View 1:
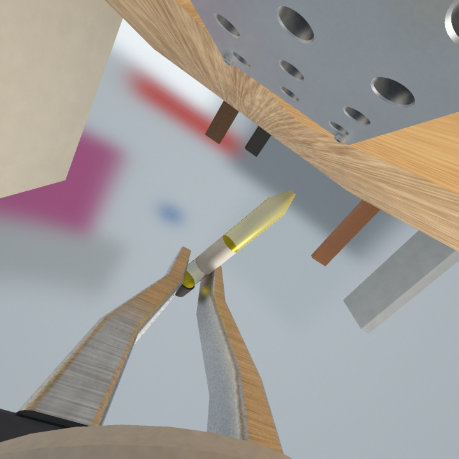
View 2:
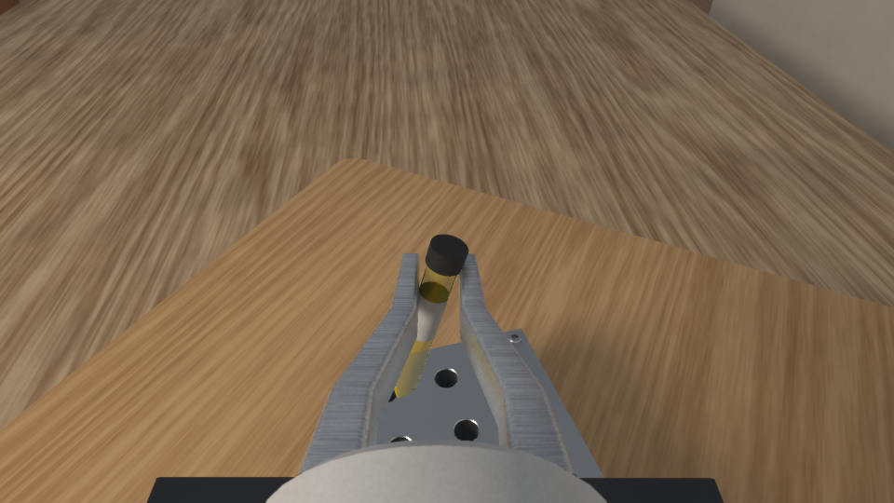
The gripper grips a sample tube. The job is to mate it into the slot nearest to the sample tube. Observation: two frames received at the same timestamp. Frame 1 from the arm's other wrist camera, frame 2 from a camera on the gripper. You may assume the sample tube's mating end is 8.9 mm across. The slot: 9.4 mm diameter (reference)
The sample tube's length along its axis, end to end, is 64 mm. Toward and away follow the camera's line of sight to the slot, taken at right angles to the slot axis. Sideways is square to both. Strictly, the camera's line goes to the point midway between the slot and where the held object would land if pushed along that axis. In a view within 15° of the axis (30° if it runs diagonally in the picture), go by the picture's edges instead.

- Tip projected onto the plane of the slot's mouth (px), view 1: x=353, y=115
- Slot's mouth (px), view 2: x=400, y=447
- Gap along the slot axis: 30.2 mm
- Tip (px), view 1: x=293, y=192
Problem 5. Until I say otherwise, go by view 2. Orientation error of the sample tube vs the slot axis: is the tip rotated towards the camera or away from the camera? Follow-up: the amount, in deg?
0°
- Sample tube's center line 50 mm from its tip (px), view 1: x=199, y=268
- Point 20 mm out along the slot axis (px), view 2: x=398, y=415
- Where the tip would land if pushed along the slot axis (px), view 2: x=402, y=446
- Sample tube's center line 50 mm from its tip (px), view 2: x=436, y=285
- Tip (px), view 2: x=399, y=395
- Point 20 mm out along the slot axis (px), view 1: x=314, y=169
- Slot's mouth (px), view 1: x=356, y=116
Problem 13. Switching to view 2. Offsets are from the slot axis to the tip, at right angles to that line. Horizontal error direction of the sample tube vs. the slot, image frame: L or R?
R
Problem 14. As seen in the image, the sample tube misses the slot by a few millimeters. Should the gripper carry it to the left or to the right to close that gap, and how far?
To the left, 0.8 mm
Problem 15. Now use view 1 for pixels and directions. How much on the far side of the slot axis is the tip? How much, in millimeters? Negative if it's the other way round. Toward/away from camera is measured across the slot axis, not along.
0.2
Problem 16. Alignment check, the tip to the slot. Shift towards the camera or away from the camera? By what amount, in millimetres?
Towards, 0.2 mm
